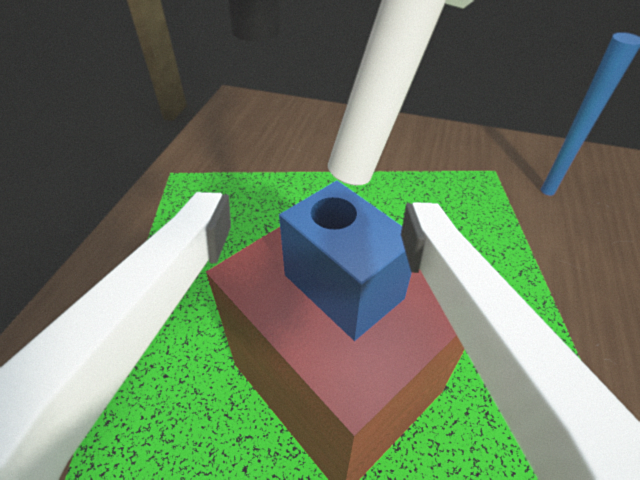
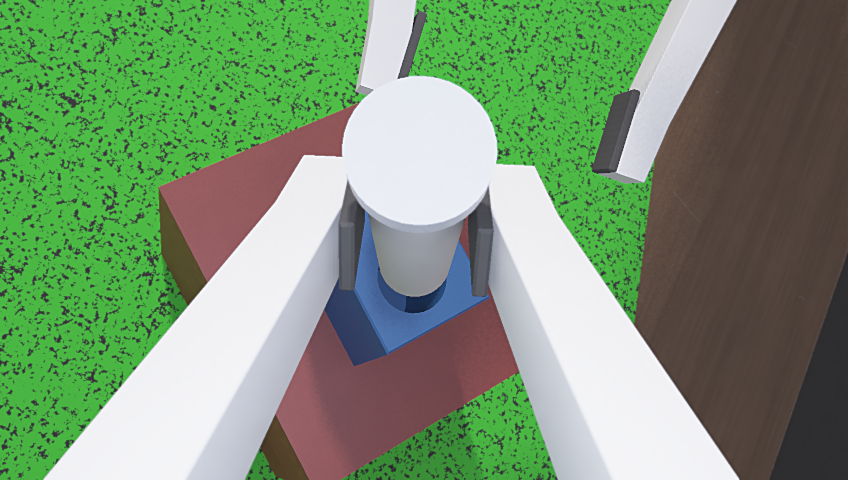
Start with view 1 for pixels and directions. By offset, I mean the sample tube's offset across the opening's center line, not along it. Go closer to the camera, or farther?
Closer.
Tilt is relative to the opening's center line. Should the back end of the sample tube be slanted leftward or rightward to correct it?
It should be slanted leftward.
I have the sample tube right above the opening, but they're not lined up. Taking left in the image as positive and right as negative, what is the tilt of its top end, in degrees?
-15°
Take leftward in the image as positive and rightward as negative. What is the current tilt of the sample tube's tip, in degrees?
15°
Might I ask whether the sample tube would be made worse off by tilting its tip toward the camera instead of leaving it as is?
Yes
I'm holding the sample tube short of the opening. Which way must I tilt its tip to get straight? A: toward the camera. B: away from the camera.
B
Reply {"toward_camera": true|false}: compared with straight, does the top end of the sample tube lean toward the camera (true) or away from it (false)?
{"toward_camera": false}
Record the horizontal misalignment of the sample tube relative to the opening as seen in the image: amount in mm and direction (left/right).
5.4 mm right
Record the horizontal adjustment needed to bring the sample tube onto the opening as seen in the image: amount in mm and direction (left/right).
5.4 mm left
